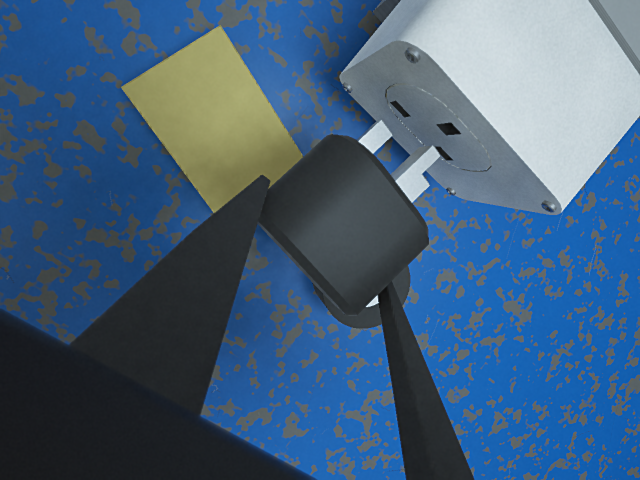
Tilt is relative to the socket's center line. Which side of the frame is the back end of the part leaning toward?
Left

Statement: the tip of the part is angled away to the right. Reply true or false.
true

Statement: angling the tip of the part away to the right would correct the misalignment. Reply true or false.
false

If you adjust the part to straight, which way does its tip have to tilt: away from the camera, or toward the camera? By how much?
Toward the camera, 6 degrees
